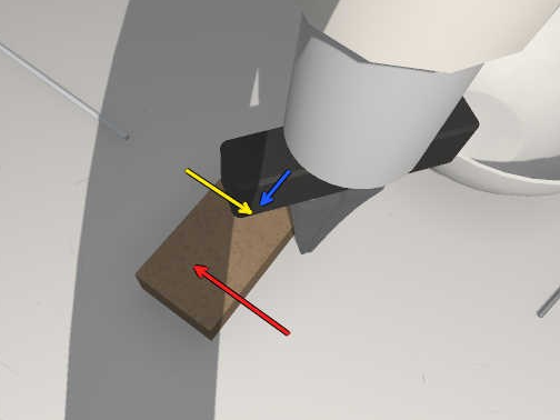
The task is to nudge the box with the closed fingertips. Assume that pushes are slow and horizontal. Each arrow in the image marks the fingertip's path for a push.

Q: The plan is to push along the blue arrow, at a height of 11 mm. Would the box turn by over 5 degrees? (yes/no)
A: no
